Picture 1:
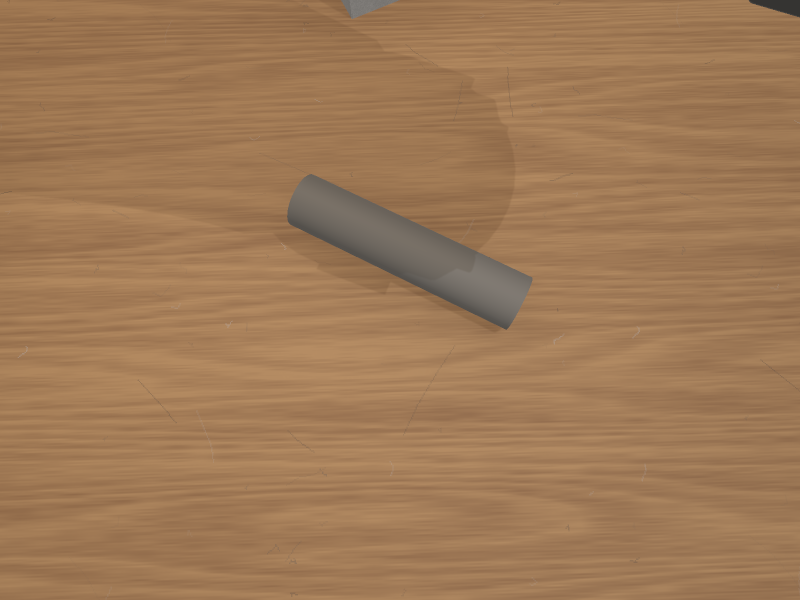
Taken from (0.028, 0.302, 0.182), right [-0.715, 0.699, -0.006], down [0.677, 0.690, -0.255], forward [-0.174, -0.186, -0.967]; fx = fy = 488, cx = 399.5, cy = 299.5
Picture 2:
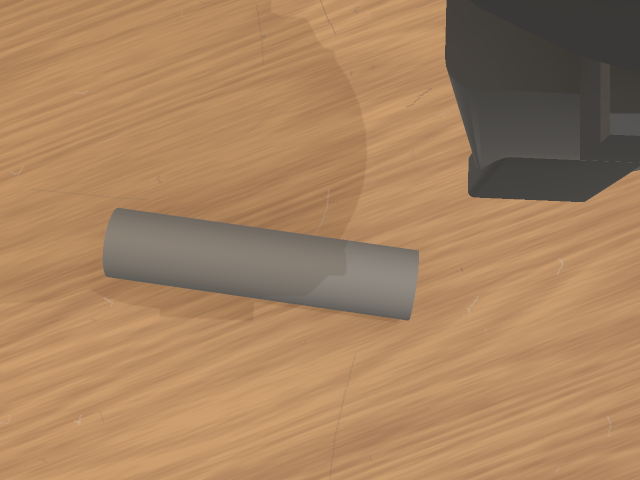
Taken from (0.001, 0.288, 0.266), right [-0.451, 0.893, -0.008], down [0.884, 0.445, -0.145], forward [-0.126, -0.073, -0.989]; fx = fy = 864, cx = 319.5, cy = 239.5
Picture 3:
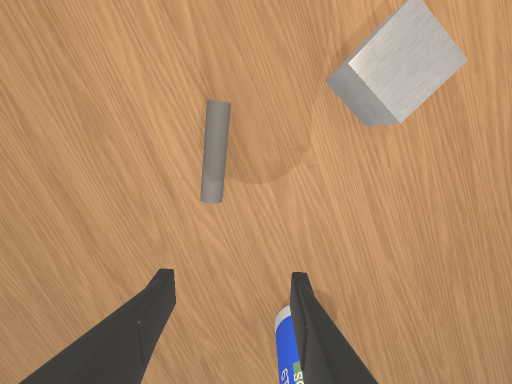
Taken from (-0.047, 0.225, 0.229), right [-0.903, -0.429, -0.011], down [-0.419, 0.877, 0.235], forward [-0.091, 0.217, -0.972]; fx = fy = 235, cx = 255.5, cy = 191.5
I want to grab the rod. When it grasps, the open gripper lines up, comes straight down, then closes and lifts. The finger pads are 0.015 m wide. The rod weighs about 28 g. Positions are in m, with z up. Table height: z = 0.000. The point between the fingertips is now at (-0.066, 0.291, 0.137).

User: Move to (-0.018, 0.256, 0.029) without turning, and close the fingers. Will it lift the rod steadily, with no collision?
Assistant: No.

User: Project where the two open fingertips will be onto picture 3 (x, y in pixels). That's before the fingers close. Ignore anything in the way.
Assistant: (181, 153) and (242, 154)

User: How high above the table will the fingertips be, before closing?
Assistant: 0.029 m

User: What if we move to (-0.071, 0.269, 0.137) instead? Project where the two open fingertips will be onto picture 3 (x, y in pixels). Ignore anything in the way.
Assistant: (204, 252) and (323, 255)
